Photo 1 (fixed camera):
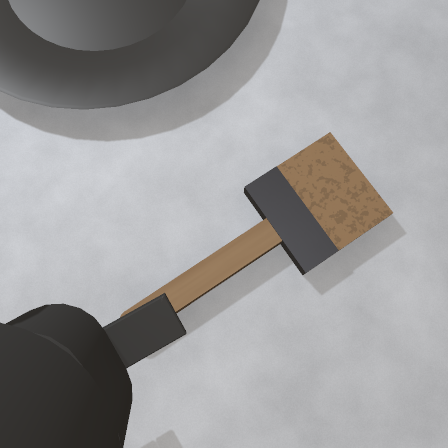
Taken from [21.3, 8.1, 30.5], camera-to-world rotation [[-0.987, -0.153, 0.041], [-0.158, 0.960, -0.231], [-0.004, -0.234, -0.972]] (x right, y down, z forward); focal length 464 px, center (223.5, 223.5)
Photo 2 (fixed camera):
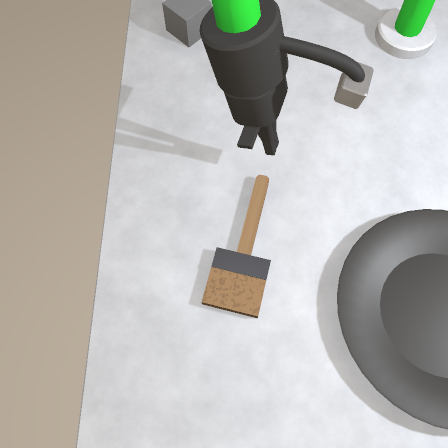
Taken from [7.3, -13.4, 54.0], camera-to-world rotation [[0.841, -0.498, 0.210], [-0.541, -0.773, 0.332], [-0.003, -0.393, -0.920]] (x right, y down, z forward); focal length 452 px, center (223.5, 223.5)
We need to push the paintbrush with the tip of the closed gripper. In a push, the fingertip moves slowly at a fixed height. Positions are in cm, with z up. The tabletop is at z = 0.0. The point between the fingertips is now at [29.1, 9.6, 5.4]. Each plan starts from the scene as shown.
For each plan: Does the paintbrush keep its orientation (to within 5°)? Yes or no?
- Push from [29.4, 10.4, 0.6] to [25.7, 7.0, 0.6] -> Yes
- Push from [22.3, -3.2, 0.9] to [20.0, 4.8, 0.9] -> No
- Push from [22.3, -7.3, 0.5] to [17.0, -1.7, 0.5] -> No
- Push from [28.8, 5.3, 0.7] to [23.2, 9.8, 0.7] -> No
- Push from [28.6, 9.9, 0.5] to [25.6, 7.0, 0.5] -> Yes
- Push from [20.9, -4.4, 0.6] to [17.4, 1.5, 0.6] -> No
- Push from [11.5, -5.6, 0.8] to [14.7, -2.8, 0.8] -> Yes
